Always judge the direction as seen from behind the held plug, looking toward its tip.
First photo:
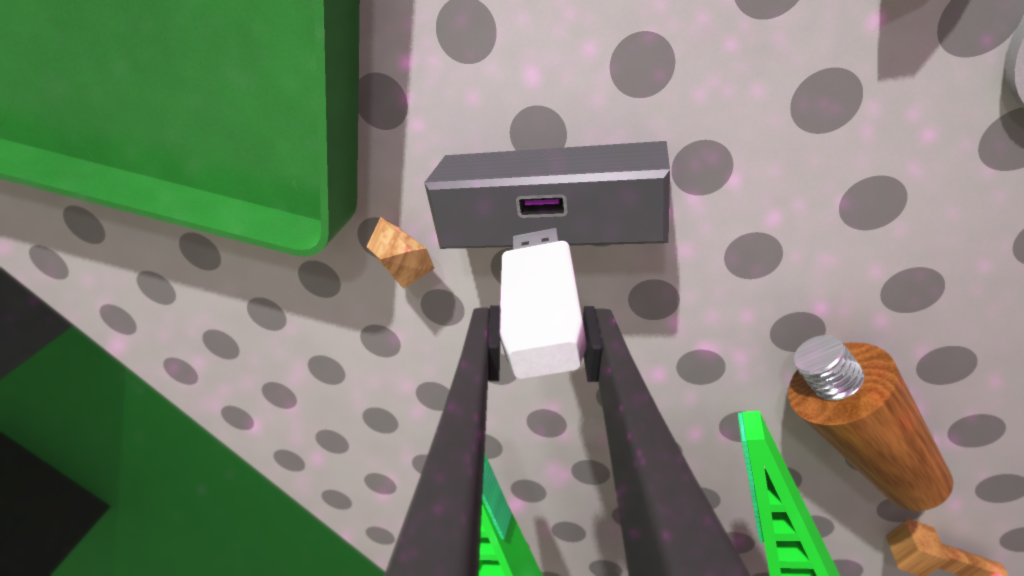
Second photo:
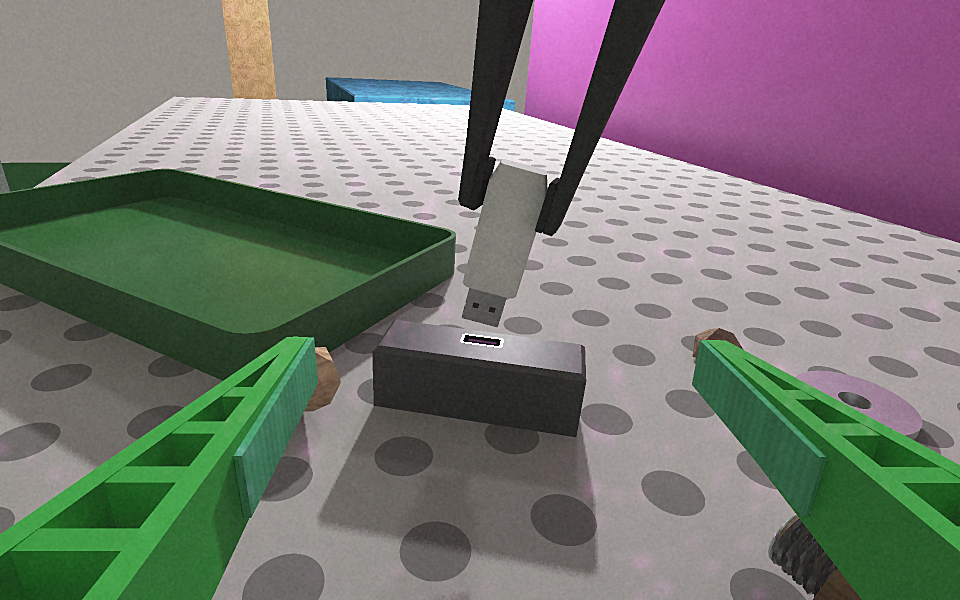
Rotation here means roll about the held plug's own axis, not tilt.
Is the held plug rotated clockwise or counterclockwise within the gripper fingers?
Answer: counterclockwise

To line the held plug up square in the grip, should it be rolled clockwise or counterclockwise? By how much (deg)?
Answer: clockwise, 13°

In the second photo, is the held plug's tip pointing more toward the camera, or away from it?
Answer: away
